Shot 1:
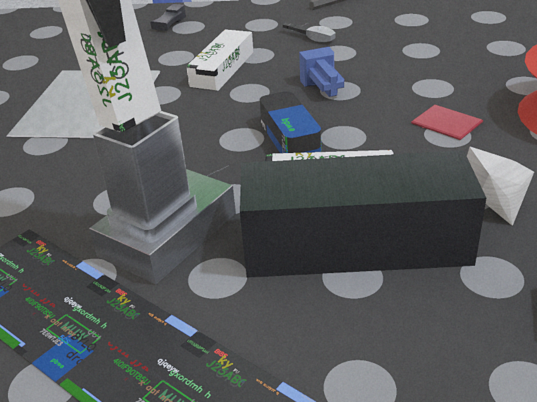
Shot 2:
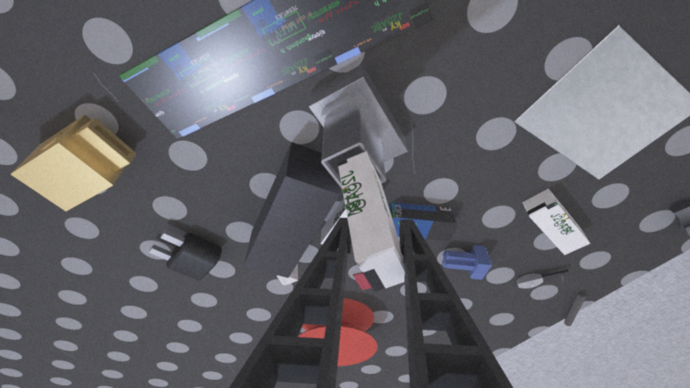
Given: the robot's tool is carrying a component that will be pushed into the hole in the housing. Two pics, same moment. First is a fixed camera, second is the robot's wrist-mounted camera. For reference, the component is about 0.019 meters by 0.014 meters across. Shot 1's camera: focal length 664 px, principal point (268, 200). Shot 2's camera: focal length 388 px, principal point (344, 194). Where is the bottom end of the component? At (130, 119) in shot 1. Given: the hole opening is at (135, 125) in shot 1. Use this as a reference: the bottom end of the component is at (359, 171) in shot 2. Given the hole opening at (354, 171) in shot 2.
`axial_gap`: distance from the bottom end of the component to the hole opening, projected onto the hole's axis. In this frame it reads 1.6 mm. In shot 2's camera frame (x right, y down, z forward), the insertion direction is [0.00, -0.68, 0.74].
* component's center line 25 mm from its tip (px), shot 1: (111, 56)
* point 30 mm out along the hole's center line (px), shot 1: (120, 50)
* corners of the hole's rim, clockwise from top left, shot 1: (99, 132), (139, 108), (171, 117), (132, 143)
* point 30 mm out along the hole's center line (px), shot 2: (355, 217)
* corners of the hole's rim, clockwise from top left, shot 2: (327, 162), (358, 147), (380, 179), (350, 192)
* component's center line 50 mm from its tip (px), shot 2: (379, 252)
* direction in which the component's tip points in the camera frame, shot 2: [-0.11, -0.62, 0.77]
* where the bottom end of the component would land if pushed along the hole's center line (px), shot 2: (359, 169)
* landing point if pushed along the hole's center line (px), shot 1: (131, 123)
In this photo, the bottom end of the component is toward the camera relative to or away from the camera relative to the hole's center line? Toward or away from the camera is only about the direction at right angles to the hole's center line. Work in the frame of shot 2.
toward
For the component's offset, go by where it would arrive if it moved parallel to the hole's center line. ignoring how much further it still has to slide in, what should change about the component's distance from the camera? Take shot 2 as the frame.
make it farther
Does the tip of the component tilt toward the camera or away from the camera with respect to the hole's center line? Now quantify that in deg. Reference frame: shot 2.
away, 3 degrees
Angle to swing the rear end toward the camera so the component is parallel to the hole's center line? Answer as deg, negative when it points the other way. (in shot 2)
-3
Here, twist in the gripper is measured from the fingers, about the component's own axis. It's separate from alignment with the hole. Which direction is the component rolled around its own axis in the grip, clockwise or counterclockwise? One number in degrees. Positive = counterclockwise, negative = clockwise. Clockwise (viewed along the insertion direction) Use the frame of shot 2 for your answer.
20
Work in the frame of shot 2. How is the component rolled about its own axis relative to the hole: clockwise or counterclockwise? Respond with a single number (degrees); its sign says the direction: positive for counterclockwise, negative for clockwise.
-8
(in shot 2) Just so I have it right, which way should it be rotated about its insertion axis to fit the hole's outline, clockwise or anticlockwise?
Anticlockwise
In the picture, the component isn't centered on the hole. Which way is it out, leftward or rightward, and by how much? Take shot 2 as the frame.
Rightward, 2.3 mm
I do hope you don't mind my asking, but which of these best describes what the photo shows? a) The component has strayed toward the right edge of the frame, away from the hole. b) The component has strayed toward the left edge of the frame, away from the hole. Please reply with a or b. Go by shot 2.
a
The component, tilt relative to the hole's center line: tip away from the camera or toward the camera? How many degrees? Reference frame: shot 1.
toward, 6 degrees
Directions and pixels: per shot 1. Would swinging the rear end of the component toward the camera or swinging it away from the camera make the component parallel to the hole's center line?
toward
